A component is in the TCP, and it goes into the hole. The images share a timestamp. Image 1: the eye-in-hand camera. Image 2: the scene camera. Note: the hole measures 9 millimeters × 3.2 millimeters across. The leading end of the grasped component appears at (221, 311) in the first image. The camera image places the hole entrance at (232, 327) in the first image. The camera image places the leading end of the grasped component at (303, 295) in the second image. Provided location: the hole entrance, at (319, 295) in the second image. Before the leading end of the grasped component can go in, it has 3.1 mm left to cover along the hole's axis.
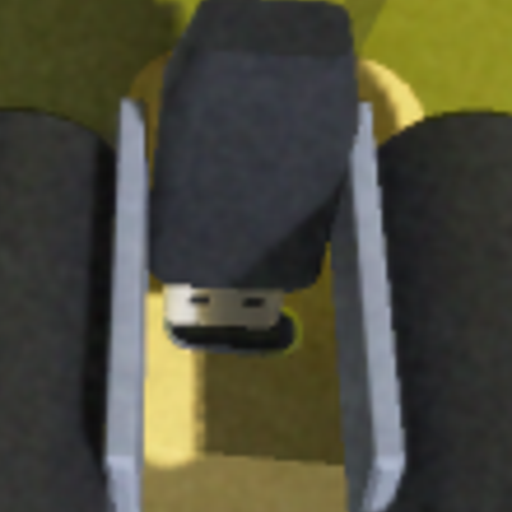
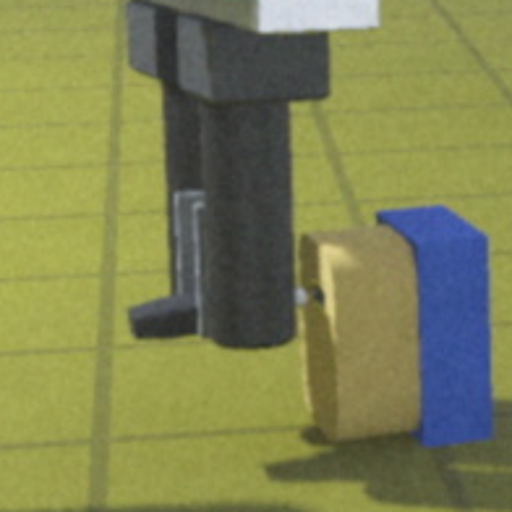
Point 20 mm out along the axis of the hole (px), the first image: (249, 171)
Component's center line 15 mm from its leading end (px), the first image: (245, 180)
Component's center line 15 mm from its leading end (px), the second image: (216, 310)
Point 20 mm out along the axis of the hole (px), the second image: (204, 307)
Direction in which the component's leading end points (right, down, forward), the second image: [0.95, -0.16, 0.27]
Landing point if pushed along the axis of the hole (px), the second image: (320, 293)
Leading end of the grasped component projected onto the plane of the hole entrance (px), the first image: (219, 332)
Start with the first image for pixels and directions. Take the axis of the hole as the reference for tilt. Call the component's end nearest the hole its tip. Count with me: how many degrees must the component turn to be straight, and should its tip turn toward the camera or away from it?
4 degrees, away from the camera.
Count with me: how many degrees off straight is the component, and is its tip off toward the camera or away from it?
4 degrees, toward the camera.
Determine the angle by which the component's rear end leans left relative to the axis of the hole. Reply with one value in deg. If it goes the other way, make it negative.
-3
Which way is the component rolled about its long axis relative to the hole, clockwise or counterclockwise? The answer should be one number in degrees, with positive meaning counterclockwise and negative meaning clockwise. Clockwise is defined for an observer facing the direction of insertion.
4
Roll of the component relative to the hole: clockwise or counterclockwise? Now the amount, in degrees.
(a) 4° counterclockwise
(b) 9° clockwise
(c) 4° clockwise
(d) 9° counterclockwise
a
